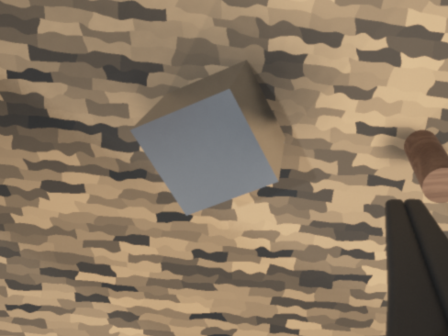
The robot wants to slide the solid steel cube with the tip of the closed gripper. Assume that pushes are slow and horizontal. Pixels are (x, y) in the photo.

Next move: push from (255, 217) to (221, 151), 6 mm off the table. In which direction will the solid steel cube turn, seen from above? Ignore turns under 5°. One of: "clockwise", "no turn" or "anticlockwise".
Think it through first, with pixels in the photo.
In the photo, it goes mostly up.
The center of mass is at (217, 134). Projected to the push's height, it's at (225, 119).
The push's line passes left of the center of mass.
Pushing up, left of the center of mass, turns it clockwise.
Answer: clockwise
